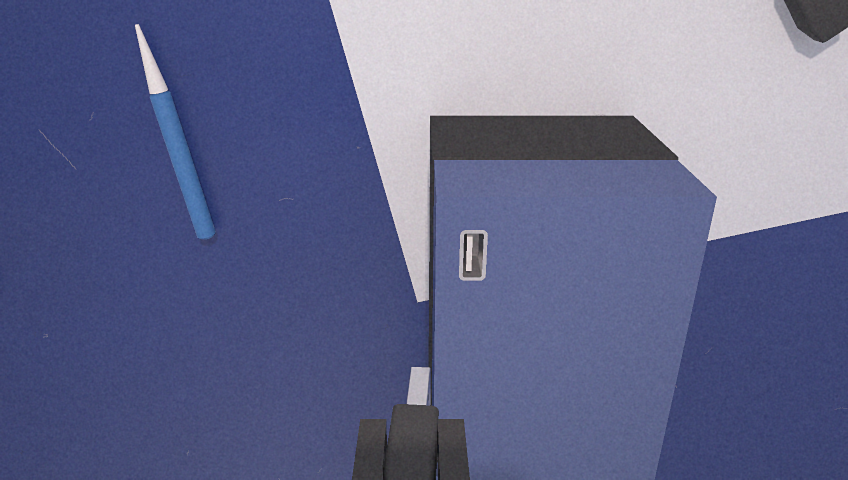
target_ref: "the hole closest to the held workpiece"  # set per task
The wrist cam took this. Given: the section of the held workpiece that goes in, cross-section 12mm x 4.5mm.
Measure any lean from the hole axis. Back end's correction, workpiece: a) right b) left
a
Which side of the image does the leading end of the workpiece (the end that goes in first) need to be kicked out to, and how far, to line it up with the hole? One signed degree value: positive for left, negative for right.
5.2°
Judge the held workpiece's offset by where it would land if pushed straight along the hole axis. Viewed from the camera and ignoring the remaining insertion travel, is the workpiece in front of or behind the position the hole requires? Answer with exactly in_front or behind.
behind
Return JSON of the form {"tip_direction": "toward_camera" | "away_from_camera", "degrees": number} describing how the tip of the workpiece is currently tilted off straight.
{"tip_direction": "toward_camera", "degrees": 6.7}
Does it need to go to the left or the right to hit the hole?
right
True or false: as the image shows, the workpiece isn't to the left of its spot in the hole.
False
